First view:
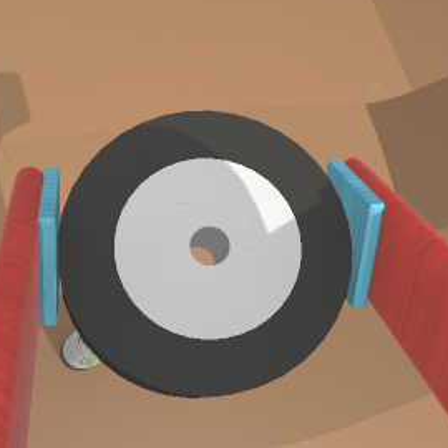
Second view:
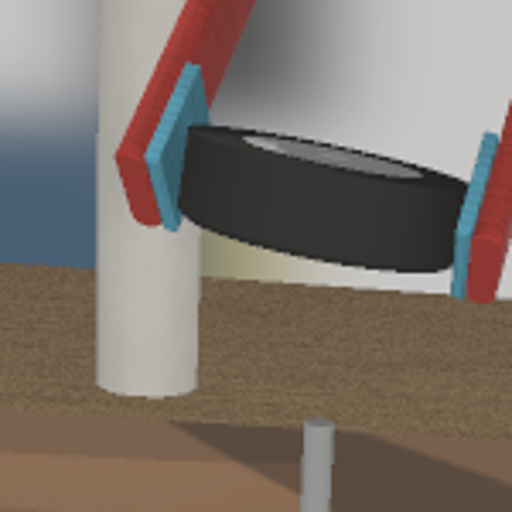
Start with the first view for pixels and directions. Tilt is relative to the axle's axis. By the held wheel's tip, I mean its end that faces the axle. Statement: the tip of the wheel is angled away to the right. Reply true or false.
true
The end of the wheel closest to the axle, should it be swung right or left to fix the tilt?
It should be swung left.
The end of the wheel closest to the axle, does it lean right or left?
It leans right.
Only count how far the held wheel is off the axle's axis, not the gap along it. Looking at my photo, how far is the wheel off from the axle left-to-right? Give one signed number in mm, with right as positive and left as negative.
+1 mm
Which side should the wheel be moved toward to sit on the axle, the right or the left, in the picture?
left
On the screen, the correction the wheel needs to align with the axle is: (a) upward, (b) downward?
(b) downward
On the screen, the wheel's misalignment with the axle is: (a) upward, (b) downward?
(a) upward
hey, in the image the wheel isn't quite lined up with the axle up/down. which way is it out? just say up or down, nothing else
up
